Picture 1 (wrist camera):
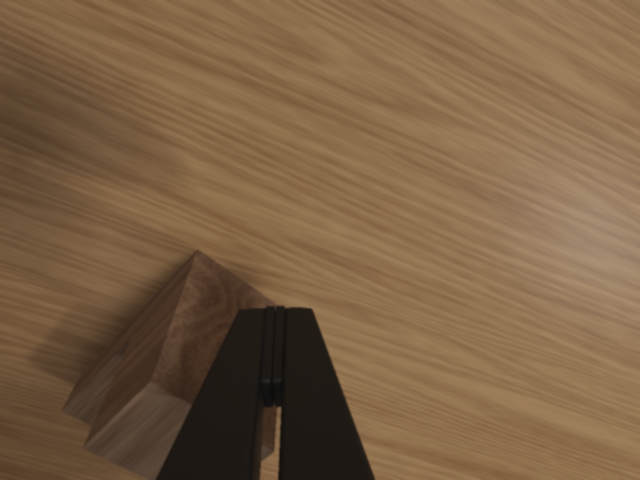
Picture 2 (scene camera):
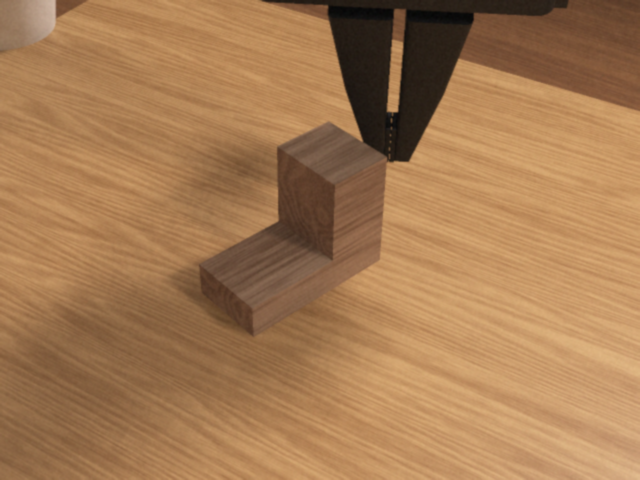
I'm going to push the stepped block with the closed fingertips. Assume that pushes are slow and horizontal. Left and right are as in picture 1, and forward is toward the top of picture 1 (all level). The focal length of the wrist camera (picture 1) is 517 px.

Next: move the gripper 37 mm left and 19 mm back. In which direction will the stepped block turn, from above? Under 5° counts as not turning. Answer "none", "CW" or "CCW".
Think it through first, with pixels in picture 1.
The push goes from [276, 319] to [147, 373].
In picture 1, it goes mostly left.
The center of mass is at [182, 372]. Projected to the push's height, it's at [169, 416].
The push's line passes above the center of mass.
Pushing left, above the center of mass, turns it counterclockwise.
Answer: CCW
